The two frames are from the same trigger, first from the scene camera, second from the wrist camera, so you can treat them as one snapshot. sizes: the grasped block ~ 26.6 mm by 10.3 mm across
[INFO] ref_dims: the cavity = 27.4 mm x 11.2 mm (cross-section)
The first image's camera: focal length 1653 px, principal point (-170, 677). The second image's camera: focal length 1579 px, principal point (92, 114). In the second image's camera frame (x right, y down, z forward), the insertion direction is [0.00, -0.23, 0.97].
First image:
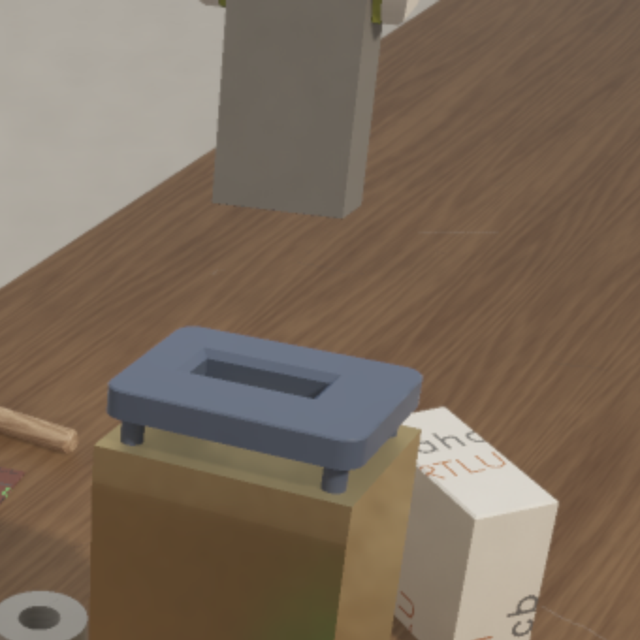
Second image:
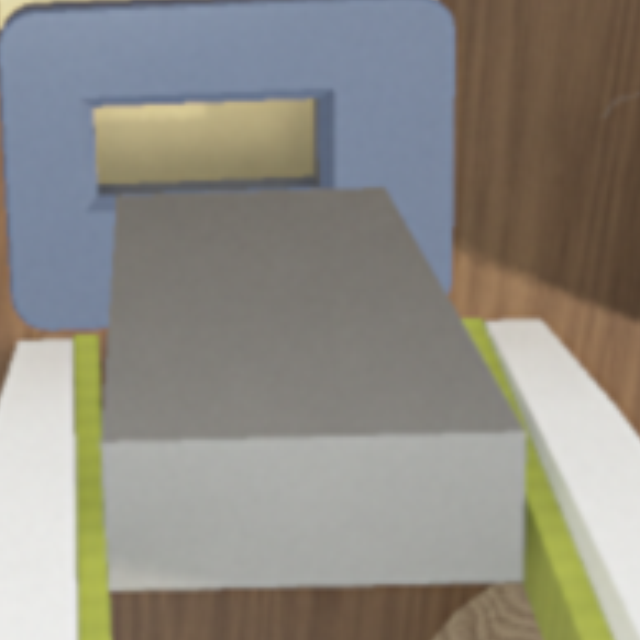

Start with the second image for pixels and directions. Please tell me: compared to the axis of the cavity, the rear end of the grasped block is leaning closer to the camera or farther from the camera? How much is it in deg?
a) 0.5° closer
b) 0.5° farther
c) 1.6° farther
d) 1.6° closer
d
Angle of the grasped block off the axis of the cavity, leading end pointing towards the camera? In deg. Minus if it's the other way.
-1.6
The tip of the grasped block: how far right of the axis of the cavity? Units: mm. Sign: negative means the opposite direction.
1.7
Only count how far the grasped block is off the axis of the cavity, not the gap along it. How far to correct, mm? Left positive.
1.7 mm
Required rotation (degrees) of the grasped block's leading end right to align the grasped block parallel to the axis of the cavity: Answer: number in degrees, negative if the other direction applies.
-1.4
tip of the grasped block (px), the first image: (285, 204)
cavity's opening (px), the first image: (257, 372)
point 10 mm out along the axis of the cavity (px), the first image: (263, 326)
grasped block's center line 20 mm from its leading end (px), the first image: (295, 99)
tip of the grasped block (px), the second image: (251, 240)
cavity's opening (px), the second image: (208, 150)
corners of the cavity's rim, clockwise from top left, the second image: (93, 110), (320, 101), (321, 190), (97, 199)
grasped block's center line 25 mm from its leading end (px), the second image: (271, 327)
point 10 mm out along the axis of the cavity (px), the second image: (214, 173)
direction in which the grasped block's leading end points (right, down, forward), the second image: [0.03, -0.22, 0.98]
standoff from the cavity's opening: 35.7 mm
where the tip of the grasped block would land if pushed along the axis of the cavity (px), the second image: (222, 149)
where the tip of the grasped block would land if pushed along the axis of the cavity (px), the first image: (266, 374)
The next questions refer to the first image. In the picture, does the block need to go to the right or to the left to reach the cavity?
It needs to go to the left.
